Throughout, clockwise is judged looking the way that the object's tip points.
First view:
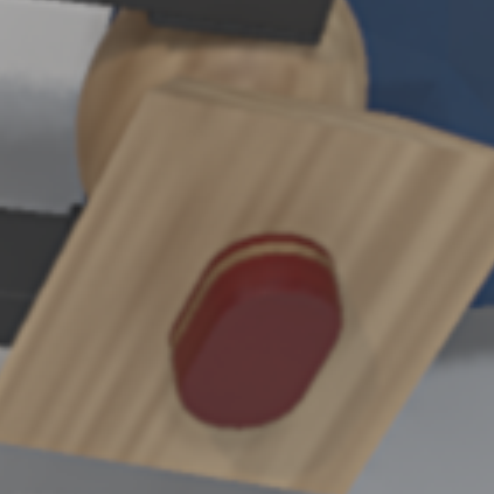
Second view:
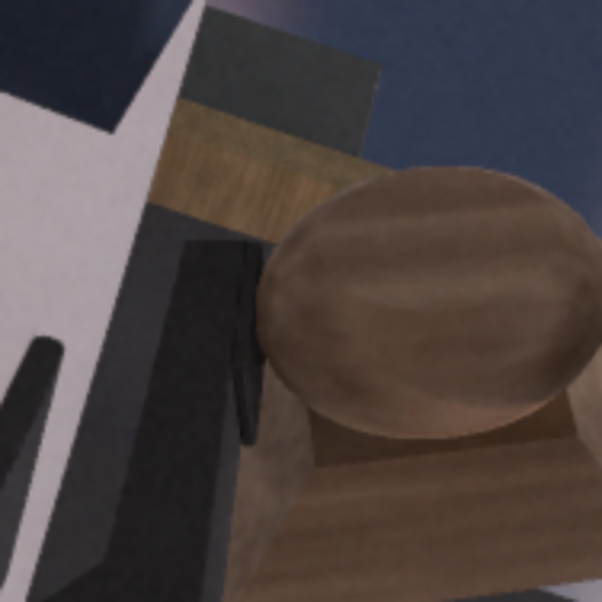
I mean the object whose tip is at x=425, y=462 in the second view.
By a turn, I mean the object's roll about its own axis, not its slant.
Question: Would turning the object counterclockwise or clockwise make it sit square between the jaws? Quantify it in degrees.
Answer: Clockwise, 9°
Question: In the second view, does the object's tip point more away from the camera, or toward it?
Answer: Away
